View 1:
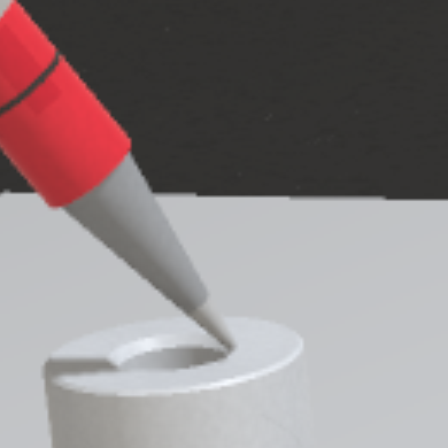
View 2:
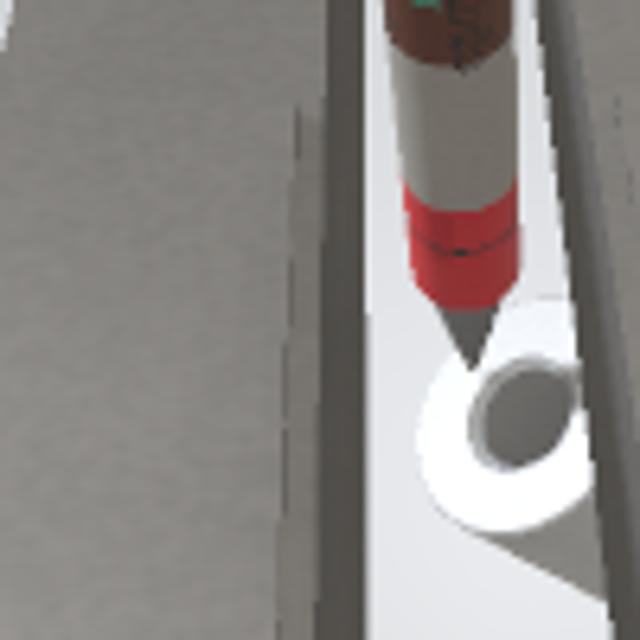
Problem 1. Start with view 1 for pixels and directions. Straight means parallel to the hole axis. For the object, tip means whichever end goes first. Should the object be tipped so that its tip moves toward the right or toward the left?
Its tip should move toward the left.
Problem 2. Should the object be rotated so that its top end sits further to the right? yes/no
yes
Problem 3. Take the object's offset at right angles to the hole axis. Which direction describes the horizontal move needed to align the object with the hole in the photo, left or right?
Left
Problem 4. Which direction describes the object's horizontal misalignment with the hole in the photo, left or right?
Right
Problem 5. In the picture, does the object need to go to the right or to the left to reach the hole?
It needs to go to the left.
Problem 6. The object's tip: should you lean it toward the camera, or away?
toward
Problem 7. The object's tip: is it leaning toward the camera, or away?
away
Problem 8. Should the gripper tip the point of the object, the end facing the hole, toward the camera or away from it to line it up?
Toward the camera
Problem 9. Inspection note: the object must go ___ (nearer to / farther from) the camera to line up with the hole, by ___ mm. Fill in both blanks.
Farther from, 4.8 mm
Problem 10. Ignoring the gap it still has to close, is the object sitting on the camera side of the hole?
Yes
